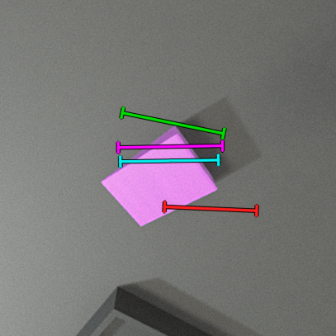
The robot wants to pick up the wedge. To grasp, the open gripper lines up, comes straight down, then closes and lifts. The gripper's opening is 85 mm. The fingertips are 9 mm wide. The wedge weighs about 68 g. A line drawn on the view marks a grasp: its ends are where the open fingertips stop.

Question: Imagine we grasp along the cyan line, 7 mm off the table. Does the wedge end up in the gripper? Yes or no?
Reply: No
